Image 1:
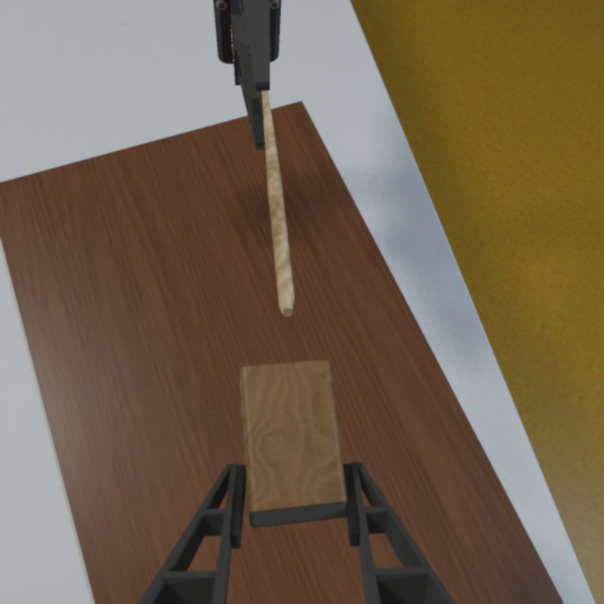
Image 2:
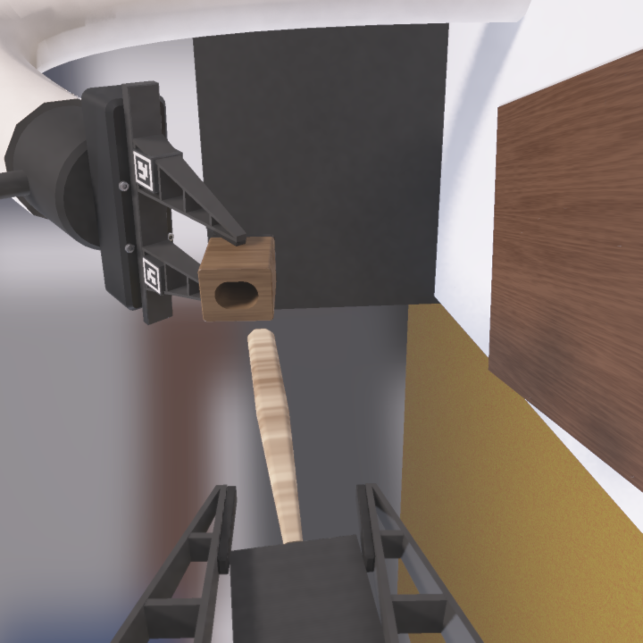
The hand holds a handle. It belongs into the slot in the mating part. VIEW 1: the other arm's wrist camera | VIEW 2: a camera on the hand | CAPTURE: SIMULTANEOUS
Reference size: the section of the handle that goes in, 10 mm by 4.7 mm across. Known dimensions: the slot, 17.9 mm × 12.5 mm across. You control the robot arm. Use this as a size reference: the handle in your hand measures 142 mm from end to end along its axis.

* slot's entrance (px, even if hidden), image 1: (281, 375)
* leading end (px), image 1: (287, 312)
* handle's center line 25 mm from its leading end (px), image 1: (280, 247)
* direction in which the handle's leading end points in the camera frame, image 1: [0.10, 0.88, -0.46]
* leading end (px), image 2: (260, 332)
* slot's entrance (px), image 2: (236, 295)
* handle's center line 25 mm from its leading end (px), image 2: (265, 367)
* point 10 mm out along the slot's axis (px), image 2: (234, 306)
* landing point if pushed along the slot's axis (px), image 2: (263, 305)
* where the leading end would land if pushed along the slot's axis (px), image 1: (295, 382)
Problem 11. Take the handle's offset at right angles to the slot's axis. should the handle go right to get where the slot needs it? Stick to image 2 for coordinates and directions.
no
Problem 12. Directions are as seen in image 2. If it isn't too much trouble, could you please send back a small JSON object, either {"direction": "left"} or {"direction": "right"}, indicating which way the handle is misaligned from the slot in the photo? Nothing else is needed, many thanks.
{"direction": "right"}
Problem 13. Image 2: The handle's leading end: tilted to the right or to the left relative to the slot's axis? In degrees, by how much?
7.3 deg left
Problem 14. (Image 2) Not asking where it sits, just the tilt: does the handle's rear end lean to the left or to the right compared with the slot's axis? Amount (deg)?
7.3 deg right
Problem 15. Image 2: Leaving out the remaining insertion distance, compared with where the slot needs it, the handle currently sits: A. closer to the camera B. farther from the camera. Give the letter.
B
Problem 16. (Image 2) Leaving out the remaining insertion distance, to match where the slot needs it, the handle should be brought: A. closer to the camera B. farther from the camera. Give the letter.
A
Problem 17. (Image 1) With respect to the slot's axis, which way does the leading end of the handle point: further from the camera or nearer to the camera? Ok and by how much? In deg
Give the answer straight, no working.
7.4 deg nearer
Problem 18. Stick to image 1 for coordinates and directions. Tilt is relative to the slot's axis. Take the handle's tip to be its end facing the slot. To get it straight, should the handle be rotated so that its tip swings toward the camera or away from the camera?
Away from the camera
